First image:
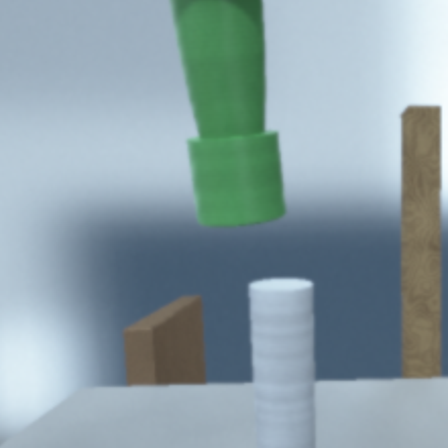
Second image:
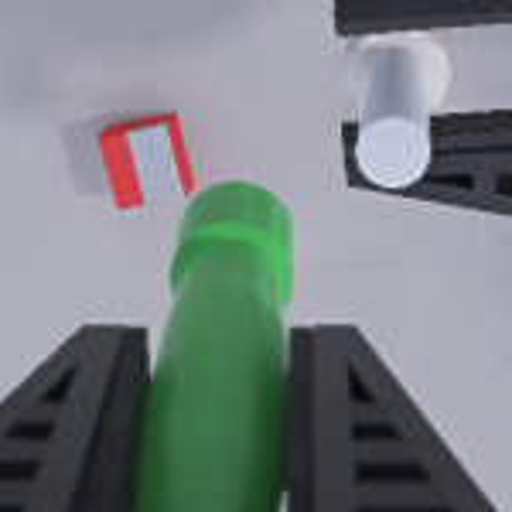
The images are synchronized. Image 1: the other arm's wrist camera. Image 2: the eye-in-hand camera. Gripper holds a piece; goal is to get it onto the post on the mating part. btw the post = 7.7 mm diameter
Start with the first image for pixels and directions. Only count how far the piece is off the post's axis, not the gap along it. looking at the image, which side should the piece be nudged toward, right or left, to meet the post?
right

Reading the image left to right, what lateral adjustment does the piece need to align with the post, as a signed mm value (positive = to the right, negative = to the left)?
+4.7 mm

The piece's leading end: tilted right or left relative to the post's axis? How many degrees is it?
4 degrees right

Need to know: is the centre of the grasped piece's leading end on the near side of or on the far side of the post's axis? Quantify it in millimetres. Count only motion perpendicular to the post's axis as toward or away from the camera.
17.3 mm to the far side

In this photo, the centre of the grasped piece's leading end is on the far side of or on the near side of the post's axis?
Far side

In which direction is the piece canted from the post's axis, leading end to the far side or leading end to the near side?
Far side

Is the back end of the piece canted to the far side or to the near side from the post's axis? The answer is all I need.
Near side
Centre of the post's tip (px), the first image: (280, 284)
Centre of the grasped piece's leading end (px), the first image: (242, 218)
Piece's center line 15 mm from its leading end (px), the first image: (228, 104)
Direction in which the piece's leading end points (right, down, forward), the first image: [0.08, 0.92, 0.37]
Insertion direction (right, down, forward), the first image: [0.02, 0.95, 0.32]
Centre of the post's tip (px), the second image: (393, 153)
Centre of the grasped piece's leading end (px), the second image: (236, 234)
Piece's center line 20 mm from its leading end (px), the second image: (227, 320)
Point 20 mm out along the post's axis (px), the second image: (391, 214)
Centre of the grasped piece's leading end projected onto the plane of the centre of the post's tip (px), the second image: (242, 215)
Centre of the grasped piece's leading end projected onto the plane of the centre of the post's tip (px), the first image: (244, 262)
